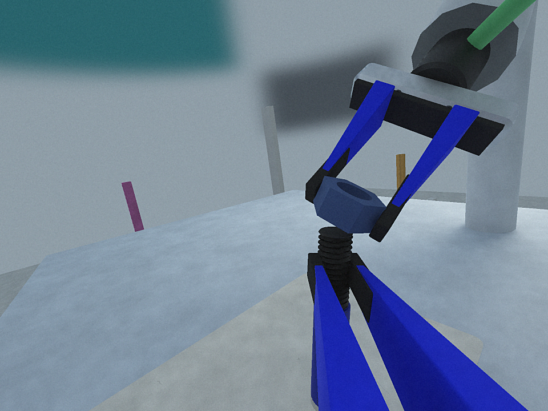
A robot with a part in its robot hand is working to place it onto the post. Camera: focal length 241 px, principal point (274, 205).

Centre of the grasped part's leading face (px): (340, 216)
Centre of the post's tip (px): (335, 230)
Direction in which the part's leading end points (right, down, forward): [-0.33, 0.85, 0.41]
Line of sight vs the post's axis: 73°
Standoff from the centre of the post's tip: 8.4 mm
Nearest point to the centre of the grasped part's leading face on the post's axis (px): (336, 216)
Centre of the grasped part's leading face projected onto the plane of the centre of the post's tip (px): (339, 230)
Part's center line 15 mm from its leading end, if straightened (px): (341, 190)

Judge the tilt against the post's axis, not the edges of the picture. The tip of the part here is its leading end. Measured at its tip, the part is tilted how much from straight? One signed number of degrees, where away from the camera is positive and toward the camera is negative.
+9°

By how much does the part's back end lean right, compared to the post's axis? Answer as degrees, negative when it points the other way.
+23

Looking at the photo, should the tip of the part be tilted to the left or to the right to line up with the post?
To the right.

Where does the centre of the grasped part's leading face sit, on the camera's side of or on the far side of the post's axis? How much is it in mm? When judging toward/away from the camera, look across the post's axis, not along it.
Far side, 0.8 mm
